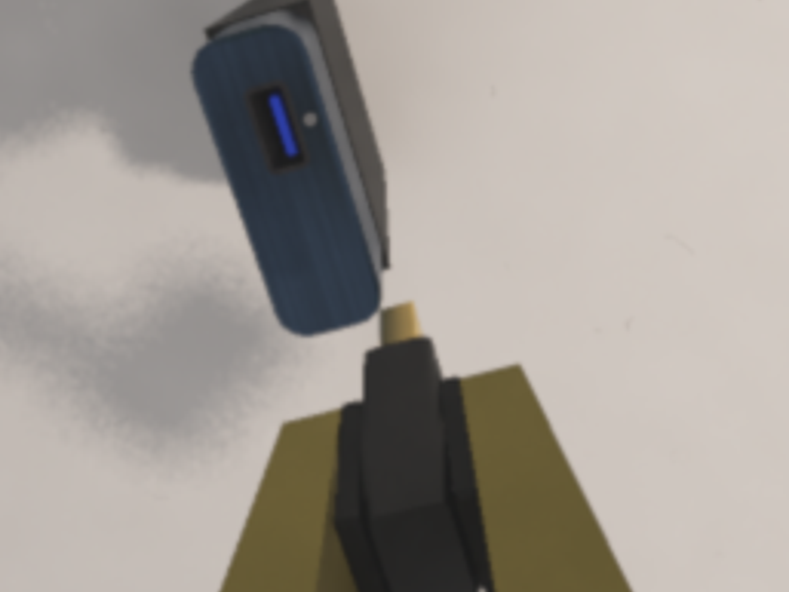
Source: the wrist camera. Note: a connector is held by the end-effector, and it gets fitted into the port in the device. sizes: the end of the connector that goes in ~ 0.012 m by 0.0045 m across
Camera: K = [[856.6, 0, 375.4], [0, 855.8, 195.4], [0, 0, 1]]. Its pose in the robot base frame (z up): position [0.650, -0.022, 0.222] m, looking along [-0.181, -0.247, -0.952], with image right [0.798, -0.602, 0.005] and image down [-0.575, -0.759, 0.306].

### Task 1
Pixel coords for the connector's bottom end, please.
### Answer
(408, 345)
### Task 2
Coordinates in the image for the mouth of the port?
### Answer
(277, 128)
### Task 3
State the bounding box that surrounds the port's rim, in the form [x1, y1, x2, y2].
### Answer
[248, 85, 305, 170]
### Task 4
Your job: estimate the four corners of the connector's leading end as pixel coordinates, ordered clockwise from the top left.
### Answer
(378, 308), (413, 299), (437, 380), (404, 389)
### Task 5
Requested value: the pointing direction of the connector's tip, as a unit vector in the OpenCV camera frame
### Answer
[0.00, -0.30, 0.95]
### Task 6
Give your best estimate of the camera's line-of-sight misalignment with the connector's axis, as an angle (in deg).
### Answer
27.6
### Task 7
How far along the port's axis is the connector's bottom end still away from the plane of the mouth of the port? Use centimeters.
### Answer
Unclear when looking along the axis: about 2.5 to 3.9 cm. A side view would settle it.
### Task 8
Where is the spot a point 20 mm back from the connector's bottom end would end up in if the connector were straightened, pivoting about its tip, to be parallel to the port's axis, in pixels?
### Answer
(416, 434)
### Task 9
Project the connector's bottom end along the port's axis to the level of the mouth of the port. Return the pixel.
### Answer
(400, 253)
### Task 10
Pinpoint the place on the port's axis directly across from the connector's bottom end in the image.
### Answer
(249, 189)
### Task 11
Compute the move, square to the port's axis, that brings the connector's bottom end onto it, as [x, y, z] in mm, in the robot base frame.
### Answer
[-2.9, 28.5, 0.0]
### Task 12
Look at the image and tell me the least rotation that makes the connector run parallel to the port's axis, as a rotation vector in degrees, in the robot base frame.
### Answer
[0, 0, 0]
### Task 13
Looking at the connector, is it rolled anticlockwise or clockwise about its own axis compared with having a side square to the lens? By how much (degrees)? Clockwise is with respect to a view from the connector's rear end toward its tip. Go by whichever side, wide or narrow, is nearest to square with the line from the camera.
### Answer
11.3° anticlockwise
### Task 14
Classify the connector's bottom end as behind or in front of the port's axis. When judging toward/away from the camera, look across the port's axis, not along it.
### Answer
behind
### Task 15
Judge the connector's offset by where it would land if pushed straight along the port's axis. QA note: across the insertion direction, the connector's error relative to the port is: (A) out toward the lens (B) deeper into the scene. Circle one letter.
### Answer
B
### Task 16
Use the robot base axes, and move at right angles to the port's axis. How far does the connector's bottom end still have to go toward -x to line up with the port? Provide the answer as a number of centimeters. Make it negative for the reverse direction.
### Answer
0.3
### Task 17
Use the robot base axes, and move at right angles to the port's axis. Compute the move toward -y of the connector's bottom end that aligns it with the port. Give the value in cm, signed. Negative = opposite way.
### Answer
-2.8
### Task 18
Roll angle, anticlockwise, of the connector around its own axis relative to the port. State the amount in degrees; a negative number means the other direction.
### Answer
0.0
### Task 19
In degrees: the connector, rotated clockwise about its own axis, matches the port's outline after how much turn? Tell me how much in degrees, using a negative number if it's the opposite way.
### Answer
0.0
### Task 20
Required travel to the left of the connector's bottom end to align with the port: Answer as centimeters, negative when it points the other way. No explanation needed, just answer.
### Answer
2.2
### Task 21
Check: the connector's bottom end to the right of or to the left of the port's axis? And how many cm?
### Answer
2.2 cm right
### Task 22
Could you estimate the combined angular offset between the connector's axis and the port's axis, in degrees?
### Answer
0.3
